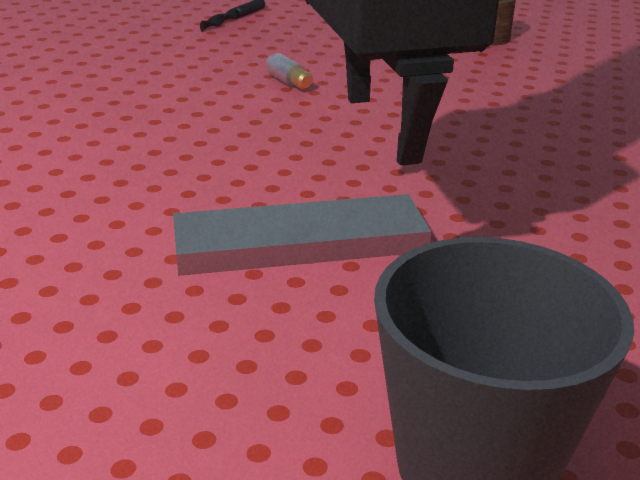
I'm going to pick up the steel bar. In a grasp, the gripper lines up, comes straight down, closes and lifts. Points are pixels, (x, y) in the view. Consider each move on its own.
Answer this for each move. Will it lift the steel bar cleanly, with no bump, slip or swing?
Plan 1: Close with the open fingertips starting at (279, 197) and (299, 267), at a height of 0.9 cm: Yes.
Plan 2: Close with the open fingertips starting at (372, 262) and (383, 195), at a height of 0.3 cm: No.
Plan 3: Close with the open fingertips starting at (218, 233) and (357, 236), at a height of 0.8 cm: No.
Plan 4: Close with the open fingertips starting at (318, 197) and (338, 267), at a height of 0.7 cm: Yes.
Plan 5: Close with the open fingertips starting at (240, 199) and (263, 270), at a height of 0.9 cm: Yes.
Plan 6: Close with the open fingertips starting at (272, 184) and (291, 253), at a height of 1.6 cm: No.
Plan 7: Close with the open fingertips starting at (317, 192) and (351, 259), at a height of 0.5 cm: Yes.
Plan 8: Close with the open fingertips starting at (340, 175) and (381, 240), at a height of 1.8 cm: No.
